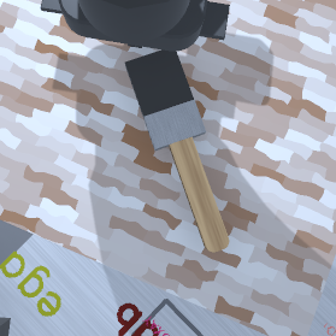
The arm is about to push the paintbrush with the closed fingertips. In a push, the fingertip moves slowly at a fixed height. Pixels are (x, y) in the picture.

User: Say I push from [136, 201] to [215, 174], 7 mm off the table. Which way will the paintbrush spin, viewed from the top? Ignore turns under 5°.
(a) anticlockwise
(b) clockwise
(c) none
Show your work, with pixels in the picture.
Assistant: In the picture, it goes mostly right.
The center of mass is at [178, 135].
The push's line passes below the center of mass.
Pushing right, below the center of mass, turns it counterclockwise.
Answer: a
